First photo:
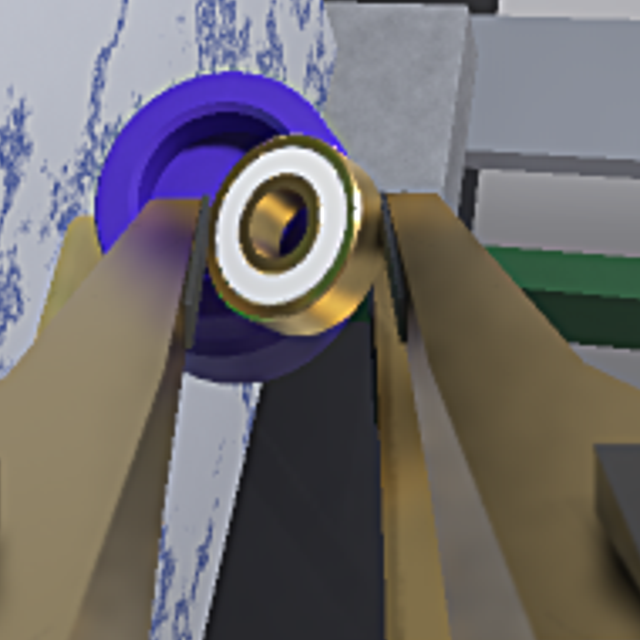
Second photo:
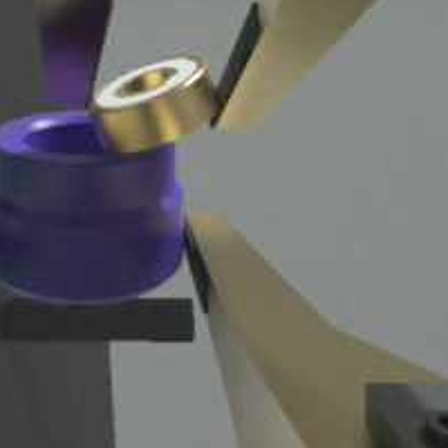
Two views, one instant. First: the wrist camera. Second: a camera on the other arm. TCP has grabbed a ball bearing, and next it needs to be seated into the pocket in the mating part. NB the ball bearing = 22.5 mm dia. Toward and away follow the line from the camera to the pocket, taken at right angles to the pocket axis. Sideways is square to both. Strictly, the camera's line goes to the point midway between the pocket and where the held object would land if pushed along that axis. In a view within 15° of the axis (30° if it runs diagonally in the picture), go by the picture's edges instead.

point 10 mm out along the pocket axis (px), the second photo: (83, 81)
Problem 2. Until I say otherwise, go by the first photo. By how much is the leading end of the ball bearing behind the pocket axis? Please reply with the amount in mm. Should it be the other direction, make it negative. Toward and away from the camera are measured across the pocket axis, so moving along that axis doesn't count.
-15.1
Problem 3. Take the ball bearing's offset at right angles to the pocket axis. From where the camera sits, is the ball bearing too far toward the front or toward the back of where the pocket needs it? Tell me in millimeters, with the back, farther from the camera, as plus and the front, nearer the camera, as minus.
-15.1 mm
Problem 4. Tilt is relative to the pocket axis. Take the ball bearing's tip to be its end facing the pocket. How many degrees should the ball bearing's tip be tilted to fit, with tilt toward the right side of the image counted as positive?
-20°
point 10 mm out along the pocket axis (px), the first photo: (200, 154)
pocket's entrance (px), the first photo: (216, 186)
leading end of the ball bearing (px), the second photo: (160, 120)
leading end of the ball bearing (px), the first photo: (308, 240)
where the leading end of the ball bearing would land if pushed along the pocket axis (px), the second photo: (160, 151)
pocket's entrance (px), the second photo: (83, 134)
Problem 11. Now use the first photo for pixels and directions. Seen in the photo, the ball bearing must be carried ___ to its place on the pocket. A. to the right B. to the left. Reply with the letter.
B
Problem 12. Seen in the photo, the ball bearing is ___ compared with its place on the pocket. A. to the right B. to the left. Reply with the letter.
A
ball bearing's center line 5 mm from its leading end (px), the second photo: (150, 94)
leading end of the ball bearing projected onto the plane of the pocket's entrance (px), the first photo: (314, 256)
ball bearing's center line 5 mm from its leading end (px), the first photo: (288, 228)
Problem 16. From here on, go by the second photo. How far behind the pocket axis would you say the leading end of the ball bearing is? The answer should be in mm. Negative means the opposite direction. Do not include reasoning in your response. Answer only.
-9.9
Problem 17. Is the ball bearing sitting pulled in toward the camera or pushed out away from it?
Pulled in toward the camera, 9.9 mm.
